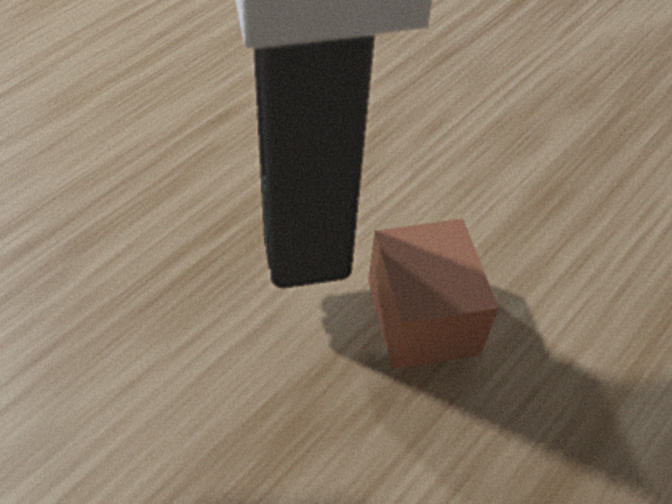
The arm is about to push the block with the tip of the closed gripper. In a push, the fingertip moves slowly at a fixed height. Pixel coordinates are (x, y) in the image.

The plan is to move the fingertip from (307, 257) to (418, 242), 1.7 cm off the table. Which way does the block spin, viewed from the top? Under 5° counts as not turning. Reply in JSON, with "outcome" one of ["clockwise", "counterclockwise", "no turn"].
{"outcome": "clockwise"}

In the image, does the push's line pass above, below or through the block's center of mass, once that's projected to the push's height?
Above it

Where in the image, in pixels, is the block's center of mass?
(428, 293)

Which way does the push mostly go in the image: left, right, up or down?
right
